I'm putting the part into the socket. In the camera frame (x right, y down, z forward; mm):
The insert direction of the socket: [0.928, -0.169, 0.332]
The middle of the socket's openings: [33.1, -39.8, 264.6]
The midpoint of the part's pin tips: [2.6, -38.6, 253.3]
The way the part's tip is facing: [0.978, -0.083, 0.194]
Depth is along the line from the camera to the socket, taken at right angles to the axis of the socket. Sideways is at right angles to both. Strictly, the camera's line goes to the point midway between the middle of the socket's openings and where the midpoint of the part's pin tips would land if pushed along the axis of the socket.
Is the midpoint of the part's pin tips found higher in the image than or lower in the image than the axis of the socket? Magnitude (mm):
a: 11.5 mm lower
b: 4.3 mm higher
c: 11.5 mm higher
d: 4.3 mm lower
b

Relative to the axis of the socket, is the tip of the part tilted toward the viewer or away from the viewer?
Toward

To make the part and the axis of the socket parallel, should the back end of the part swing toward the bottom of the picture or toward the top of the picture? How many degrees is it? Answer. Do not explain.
4° down
